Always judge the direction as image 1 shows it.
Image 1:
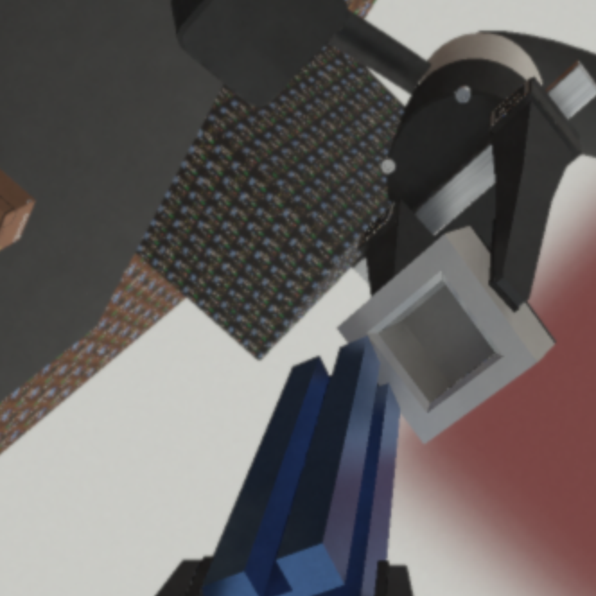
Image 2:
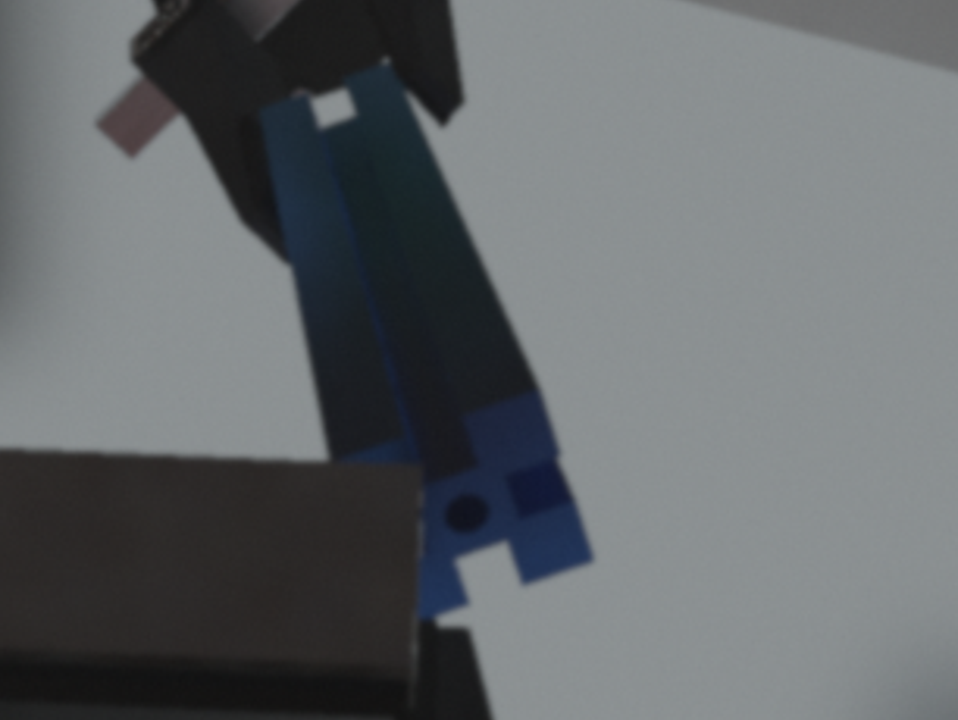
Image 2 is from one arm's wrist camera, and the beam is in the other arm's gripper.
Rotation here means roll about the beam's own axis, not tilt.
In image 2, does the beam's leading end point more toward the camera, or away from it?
toward
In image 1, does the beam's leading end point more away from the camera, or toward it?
away
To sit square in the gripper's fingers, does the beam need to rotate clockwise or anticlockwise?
clockwise
